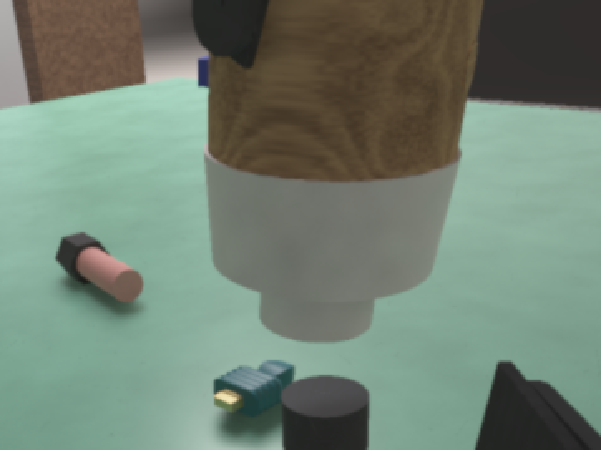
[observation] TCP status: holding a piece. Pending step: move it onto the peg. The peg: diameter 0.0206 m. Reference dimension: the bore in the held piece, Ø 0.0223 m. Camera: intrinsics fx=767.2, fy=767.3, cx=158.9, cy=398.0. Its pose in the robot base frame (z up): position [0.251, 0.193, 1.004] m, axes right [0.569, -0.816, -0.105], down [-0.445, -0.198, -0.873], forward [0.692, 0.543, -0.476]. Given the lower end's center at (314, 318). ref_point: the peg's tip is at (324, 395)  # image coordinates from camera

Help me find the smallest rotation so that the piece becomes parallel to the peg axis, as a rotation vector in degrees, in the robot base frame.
[-5, 0, 0]

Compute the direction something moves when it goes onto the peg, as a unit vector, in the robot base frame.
[0.00, 0.00, -1.00]

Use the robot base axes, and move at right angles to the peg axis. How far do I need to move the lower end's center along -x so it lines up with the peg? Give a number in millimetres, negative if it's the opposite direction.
-2.6

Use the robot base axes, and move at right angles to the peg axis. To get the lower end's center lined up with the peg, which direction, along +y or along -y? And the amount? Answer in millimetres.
1.2 mm -y

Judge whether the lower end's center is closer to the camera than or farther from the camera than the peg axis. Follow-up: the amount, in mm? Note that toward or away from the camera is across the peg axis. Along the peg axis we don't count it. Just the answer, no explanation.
1.9 mm closer

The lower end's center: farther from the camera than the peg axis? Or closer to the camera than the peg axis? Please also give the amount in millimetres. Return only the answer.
1.9 mm closer

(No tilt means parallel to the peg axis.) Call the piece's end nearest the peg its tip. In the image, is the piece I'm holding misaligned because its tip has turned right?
No
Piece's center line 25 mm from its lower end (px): (323, 208)
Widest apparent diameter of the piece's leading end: 113 px
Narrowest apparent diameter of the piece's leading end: 48 px
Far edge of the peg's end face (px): (324, 375)
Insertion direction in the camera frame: [0.10, 0.87, 0.48]
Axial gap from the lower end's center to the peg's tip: 20.7 mm
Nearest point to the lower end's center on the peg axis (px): (324, 314)
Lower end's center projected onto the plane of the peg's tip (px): (315, 399)
